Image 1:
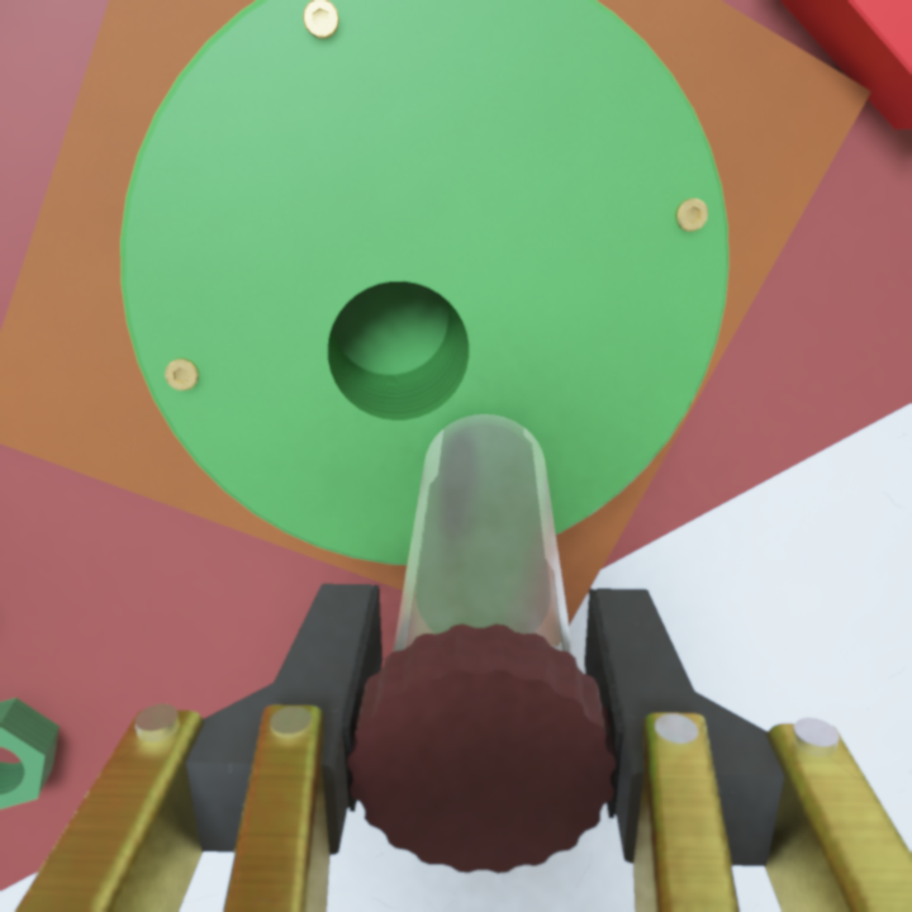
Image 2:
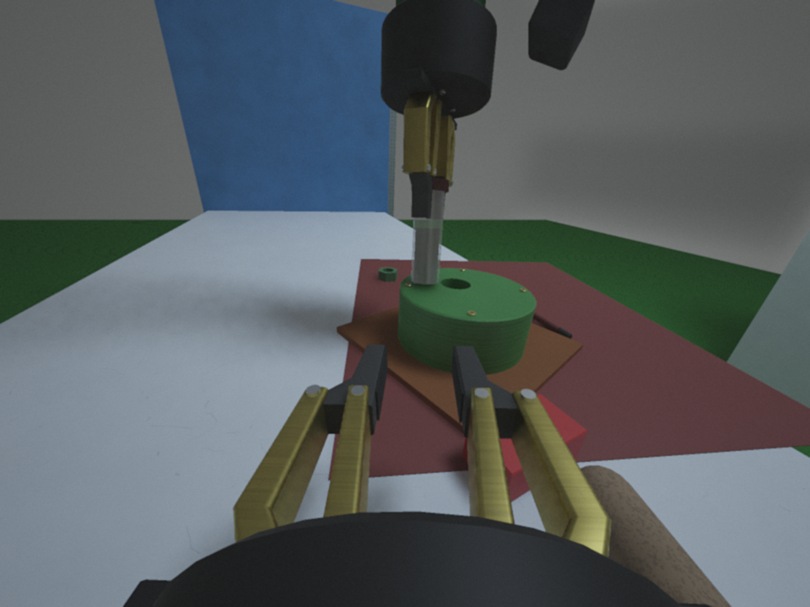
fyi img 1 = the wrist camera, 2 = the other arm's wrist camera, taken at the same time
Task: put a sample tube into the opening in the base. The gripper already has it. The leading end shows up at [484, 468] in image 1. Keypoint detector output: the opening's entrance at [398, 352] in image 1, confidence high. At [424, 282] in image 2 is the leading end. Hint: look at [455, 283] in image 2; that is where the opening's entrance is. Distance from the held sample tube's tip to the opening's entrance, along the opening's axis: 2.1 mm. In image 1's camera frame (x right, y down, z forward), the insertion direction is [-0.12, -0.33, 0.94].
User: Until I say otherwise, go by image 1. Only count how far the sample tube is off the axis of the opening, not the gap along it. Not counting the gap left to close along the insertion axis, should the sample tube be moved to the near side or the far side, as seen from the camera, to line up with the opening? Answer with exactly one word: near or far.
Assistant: near

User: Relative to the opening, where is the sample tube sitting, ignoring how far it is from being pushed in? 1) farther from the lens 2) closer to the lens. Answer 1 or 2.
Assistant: 1

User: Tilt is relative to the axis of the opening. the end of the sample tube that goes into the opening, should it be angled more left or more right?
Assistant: left

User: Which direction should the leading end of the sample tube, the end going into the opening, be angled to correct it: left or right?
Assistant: left

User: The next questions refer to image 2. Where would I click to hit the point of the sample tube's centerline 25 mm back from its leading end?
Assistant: [426, 254]

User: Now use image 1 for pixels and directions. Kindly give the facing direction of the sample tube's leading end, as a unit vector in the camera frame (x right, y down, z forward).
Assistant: [0.04, -0.41, 0.91]

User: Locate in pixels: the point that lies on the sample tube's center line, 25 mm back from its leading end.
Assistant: [484, 526]

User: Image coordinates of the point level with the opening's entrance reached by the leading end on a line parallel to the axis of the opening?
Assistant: [483, 465]

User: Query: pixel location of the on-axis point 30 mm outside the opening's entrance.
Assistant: [409, 392]

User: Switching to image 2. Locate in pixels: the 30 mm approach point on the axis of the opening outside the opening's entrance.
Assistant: [459, 252]

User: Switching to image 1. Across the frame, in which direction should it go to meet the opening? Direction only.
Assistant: left

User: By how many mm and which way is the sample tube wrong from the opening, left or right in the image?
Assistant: 8.3 mm right

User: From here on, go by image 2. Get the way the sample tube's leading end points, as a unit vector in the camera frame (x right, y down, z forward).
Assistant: [-0.04, 0.97, 0.26]

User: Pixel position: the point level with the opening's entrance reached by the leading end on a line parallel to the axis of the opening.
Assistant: [424, 284]

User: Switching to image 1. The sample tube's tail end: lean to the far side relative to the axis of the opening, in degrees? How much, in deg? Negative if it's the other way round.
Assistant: +1

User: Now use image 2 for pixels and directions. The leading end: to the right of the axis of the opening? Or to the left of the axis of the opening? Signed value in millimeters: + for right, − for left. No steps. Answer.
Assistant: -28.2

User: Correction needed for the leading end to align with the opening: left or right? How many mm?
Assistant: right, 28.2 mm

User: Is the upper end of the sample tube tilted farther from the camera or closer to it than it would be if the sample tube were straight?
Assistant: farther

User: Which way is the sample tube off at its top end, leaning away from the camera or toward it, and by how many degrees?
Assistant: Away from the camera, 10°
